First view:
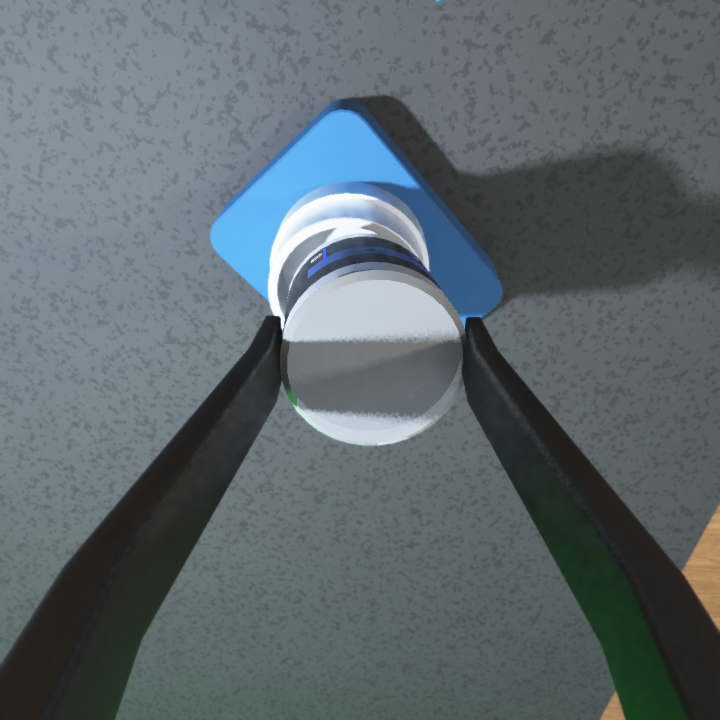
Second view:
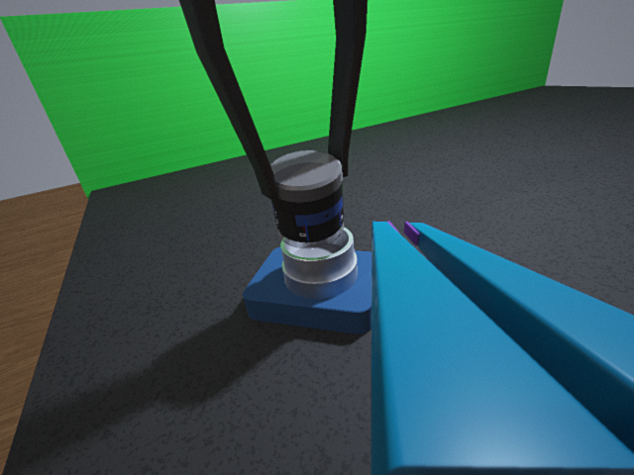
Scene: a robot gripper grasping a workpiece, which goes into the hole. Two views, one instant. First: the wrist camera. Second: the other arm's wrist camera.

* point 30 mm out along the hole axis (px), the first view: (344, 336)
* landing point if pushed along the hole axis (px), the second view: (313, 243)
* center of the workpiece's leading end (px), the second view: (311, 227)
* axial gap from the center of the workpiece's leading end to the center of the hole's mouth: 14.1 mm
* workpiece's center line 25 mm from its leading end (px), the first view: (367, 330)
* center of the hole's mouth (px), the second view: (316, 239)
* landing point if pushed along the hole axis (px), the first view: (362, 287)
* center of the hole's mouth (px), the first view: (347, 294)
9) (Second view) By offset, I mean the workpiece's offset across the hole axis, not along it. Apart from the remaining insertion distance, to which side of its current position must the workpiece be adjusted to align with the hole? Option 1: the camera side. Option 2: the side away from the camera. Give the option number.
2
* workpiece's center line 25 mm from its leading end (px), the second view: (307, 201)
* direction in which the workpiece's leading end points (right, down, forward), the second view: [0.09, 0.76, 0.65]
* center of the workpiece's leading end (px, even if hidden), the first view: (361, 305)
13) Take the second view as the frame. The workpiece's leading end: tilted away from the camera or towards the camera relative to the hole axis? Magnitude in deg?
12° away
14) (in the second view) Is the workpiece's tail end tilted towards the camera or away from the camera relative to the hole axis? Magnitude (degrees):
12° towards
